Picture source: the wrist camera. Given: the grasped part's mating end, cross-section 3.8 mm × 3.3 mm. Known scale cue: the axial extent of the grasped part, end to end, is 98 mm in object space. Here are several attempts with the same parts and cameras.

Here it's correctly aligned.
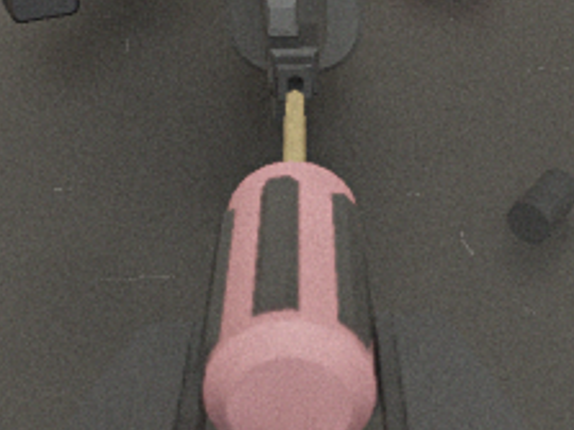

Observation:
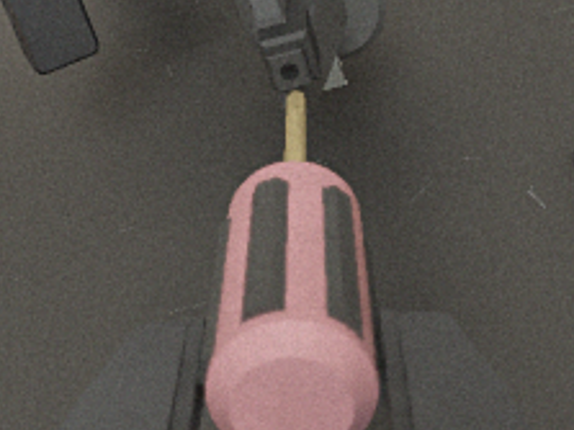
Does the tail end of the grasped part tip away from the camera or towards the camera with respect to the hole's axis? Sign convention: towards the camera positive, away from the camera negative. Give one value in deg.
0.0
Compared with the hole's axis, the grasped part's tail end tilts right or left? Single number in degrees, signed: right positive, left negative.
0.0
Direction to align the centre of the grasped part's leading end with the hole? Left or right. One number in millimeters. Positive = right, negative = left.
-1.5
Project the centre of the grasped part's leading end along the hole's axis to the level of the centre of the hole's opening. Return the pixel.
[296, 98]
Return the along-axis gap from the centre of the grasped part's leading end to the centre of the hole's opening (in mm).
0.2 mm

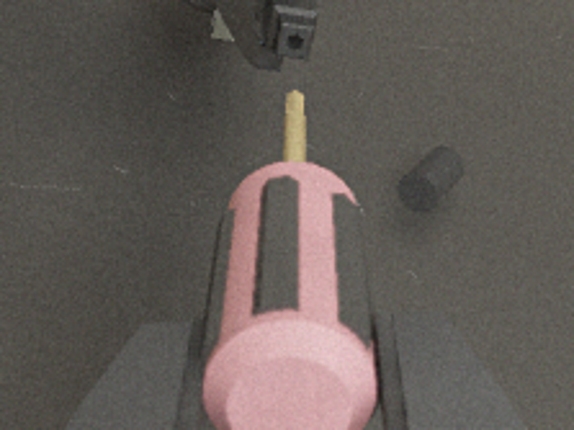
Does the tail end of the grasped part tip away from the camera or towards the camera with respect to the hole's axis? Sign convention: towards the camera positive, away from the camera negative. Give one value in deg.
5.5
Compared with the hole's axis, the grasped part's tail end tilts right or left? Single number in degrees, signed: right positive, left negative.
-4.7
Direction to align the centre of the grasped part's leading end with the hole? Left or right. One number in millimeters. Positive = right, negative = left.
2.5
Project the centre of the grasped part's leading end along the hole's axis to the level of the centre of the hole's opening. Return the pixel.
[284, 48]
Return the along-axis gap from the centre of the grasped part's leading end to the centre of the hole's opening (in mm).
24.9 mm

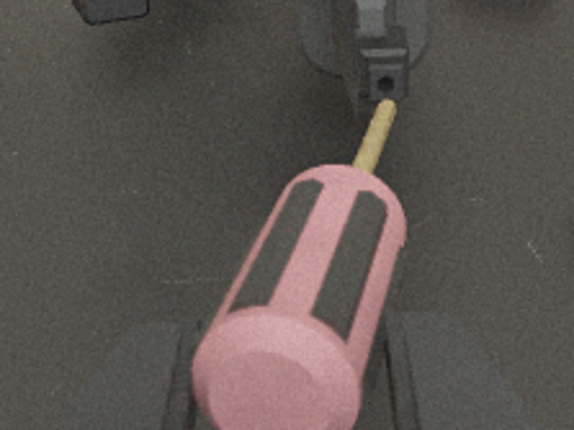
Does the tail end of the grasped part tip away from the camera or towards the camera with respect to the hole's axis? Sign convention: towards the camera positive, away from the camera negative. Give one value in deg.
1.7
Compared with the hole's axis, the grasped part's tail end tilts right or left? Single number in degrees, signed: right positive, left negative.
-10.4
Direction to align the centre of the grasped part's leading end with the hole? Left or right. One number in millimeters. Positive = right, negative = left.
0.2
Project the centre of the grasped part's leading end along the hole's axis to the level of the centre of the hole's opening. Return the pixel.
[385, 89]
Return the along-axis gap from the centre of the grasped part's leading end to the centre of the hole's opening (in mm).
10.1 mm

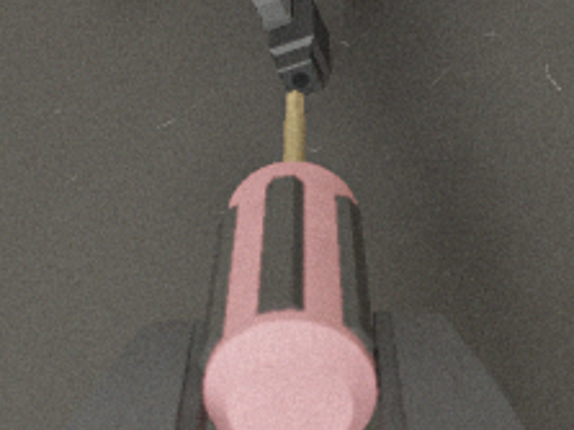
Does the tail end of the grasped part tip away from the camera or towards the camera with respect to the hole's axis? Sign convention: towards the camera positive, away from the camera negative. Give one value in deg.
14.4
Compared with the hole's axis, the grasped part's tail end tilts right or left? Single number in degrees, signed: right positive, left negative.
-0.8
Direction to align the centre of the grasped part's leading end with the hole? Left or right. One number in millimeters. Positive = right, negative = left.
1.2
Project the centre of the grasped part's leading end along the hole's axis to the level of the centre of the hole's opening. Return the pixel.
[294, 68]
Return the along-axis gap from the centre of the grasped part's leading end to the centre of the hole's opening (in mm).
10.6 mm

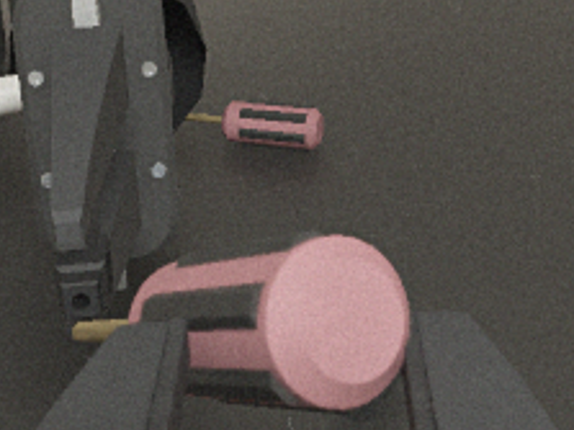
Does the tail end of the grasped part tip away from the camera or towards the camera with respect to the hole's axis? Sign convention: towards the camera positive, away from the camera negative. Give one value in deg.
29.0
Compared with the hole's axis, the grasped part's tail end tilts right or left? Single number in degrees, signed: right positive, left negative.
18.7
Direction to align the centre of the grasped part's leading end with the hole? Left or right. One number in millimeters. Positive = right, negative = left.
-0.7
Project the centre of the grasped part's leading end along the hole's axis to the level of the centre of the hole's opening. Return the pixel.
[83, 309]
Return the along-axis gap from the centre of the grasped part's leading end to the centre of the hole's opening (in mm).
9.9 mm

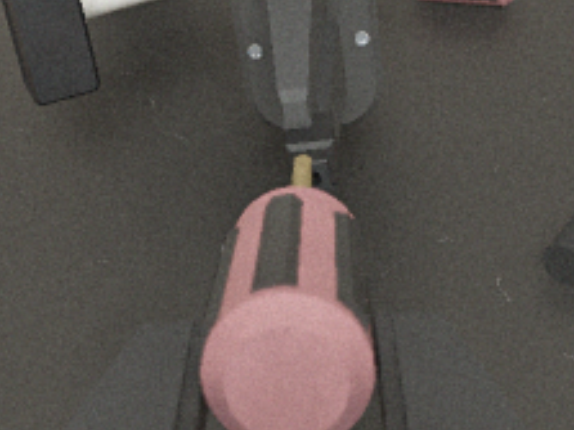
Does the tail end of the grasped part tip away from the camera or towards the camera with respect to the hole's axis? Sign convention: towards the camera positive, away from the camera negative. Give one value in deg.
9.8
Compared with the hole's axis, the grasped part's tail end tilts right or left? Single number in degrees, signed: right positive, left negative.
-1.0
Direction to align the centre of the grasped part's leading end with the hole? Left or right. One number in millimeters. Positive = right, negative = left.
2.0
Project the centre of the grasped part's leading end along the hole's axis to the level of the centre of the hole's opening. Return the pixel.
[303, 158]
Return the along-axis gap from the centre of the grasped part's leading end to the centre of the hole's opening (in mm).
2.0 mm

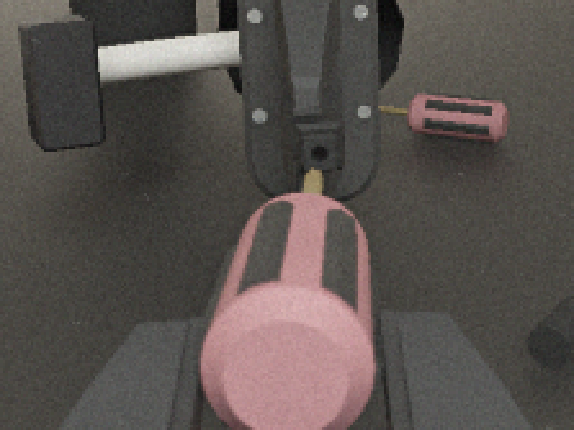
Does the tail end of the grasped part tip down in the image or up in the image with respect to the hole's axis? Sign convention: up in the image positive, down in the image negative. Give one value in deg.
0.2
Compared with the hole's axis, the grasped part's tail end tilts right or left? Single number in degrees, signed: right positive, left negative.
-2.1
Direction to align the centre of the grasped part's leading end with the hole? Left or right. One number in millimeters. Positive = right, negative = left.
1.1
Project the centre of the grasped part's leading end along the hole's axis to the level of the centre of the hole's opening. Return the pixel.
[314, 164]
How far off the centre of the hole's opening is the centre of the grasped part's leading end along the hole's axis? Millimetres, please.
Unclear from nearly end-on: roughly 3 to 27 mm. A look from the side would settle it.
